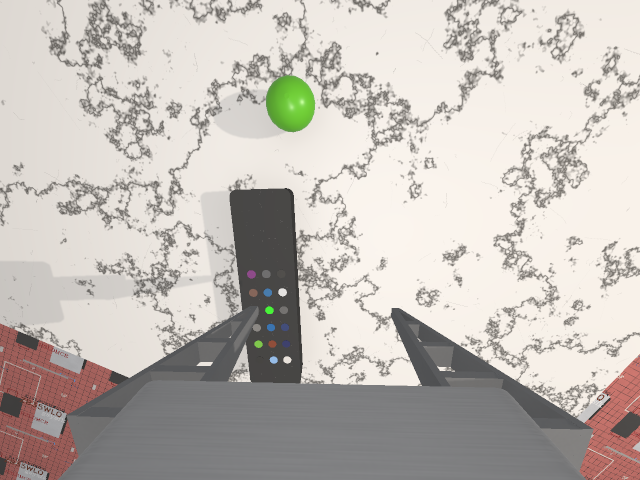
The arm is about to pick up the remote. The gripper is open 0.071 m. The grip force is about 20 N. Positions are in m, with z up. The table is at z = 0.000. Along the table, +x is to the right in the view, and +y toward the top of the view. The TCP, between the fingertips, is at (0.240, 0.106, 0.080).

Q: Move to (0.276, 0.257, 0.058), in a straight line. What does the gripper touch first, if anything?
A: Nothing
